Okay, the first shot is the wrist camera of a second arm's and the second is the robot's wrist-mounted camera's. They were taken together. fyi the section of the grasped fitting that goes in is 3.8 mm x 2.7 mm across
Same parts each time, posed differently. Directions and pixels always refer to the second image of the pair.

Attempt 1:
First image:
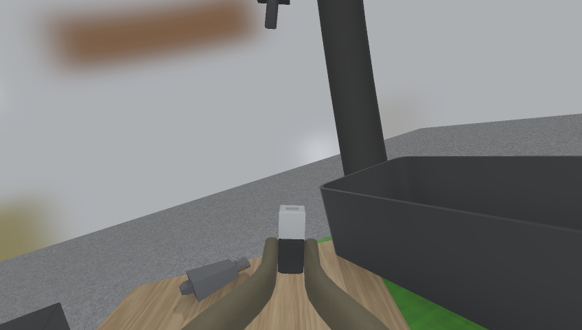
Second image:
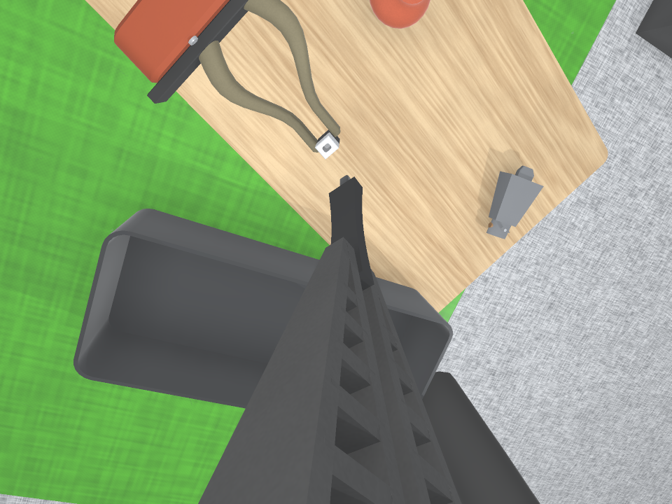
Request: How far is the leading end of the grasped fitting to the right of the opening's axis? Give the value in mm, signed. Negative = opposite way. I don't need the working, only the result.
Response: 10.3
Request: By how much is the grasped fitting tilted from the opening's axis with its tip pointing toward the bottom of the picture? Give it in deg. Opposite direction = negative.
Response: -8
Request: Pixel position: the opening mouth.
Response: (326, 147)
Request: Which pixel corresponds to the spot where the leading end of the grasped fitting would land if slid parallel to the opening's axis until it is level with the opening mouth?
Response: (347, 143)

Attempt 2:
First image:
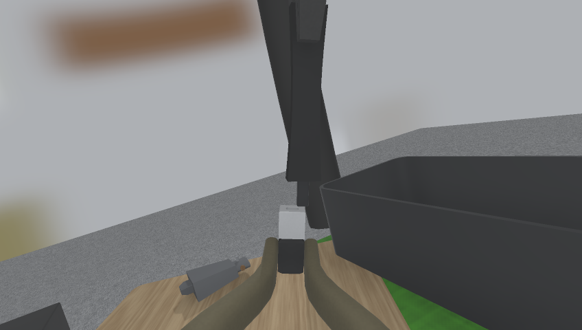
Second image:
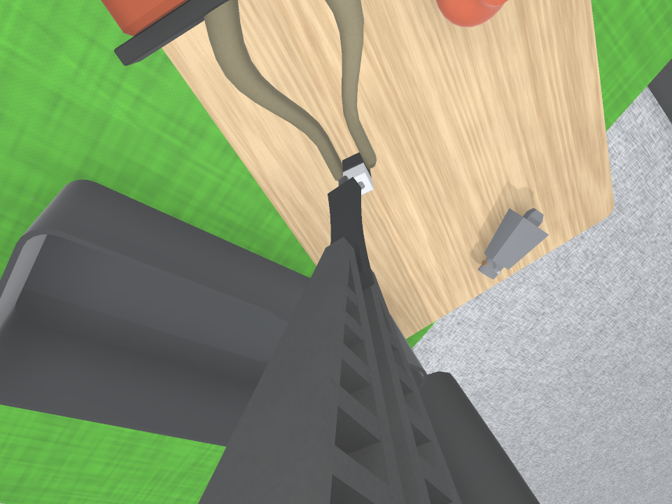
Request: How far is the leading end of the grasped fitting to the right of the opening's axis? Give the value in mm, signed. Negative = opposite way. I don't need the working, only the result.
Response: -5.4
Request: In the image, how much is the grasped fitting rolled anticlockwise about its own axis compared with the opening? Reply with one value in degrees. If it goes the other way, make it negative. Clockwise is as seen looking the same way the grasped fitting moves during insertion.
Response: 9
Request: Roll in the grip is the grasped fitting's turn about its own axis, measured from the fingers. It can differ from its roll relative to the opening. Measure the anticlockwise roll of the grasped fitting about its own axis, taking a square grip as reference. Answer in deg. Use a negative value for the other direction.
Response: 0
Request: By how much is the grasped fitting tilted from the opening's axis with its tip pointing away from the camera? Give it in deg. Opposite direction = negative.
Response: 0
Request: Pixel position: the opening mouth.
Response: (358, 186)
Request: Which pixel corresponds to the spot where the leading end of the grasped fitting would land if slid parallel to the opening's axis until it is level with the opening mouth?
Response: (343, 176)

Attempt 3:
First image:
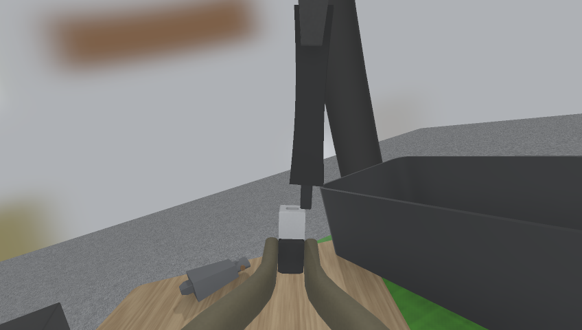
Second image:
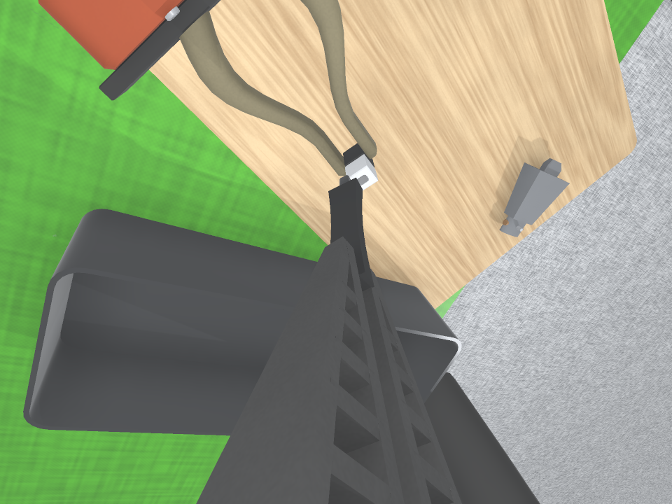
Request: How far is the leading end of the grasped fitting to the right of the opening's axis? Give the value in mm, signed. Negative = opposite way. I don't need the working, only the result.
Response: -6.5
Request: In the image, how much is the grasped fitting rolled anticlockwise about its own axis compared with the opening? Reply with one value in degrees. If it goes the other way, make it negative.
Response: -8
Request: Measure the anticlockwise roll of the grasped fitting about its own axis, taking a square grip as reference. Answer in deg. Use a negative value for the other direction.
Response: -8
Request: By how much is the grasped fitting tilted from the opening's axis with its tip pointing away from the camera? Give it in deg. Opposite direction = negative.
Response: 4
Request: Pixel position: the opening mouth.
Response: (362, 180)
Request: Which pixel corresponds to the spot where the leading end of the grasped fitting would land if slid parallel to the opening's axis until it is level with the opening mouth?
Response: (344, 176)

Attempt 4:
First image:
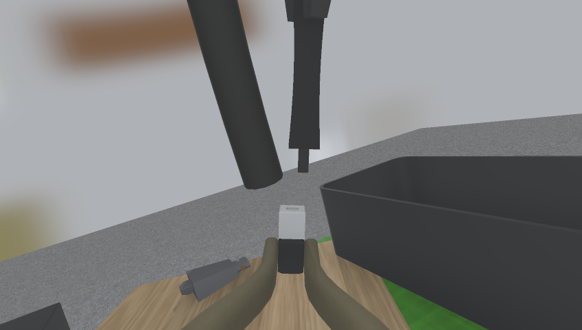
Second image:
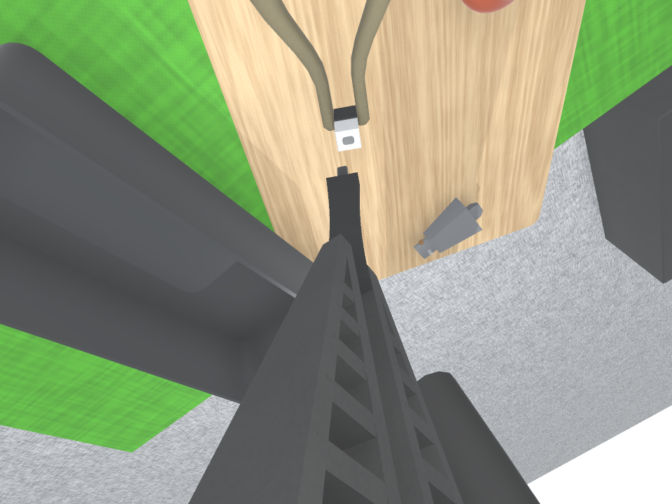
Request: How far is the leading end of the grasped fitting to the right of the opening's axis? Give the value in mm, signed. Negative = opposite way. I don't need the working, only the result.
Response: -3.1
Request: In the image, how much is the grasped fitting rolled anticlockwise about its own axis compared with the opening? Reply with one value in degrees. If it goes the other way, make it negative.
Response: 1
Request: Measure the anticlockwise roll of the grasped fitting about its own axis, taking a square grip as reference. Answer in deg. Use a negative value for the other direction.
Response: -25
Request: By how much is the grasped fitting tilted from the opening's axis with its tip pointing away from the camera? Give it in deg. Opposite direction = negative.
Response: 3
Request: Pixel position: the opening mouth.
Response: (348, 140)
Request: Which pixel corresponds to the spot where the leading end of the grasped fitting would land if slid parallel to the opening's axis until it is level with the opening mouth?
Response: (341, 153)
